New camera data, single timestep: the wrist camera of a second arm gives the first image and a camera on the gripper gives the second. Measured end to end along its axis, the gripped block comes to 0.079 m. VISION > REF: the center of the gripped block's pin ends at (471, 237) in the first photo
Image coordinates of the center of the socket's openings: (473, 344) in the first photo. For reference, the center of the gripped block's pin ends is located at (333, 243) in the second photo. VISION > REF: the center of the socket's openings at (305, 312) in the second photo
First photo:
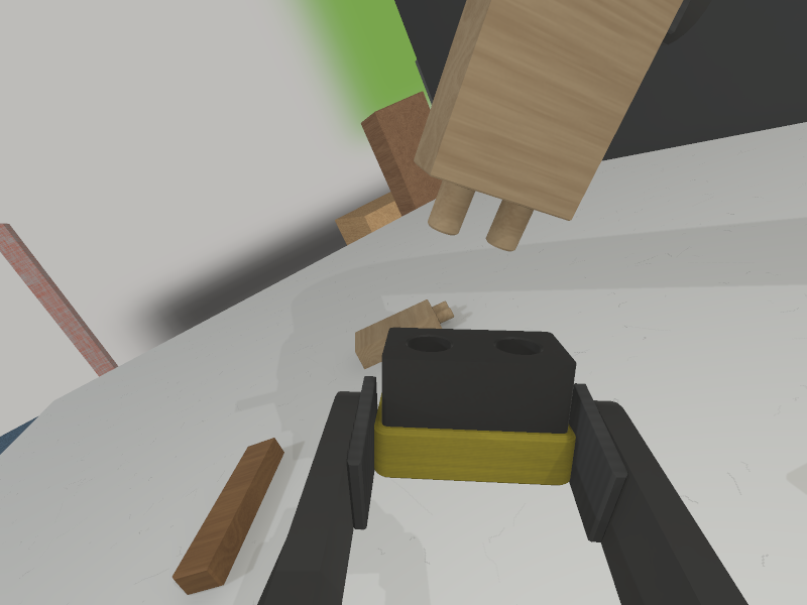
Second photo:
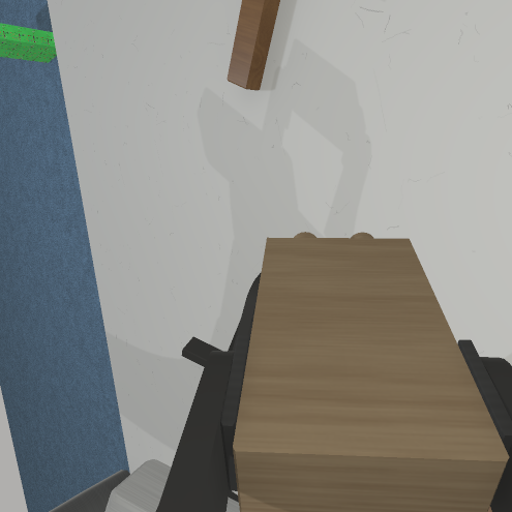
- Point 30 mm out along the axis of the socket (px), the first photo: (483, 182)
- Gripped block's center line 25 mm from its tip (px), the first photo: (512, 140)
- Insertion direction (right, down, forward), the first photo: [-0.01, 0.96, 0.27]
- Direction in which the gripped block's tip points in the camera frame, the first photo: [-0.32, 0.86, 0.40]
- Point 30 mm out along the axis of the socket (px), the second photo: (279, 351)
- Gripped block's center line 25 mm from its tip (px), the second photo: (338, 289)
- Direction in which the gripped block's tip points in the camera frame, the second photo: [0.06, -0.51, 0.86]
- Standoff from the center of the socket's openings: 16.3 mm
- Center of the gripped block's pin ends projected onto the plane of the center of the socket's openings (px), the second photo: (342, 231)
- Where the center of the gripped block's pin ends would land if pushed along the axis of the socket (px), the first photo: (468, 298)

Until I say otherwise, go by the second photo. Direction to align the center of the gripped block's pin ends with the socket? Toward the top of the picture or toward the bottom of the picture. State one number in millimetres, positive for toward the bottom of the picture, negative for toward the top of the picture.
31.9

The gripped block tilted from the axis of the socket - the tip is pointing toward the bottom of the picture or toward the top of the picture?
Up

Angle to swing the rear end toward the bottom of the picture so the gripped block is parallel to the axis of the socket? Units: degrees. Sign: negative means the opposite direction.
-12.7

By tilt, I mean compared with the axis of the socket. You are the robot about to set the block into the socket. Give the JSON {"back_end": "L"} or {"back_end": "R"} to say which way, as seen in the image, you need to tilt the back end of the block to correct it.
{"back_end": "L"}

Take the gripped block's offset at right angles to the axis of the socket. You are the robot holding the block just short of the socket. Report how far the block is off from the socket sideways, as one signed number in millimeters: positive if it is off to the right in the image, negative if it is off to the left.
+12.4 mm

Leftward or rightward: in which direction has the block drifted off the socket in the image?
Rightward

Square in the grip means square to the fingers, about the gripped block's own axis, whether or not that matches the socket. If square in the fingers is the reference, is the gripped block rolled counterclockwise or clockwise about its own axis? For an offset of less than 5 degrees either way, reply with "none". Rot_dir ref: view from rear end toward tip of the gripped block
none

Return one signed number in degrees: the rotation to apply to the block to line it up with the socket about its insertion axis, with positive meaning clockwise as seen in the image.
16.6

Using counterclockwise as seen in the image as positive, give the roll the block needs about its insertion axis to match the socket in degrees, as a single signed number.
-16.6

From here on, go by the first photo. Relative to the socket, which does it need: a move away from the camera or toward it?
toward

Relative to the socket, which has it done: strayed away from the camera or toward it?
away
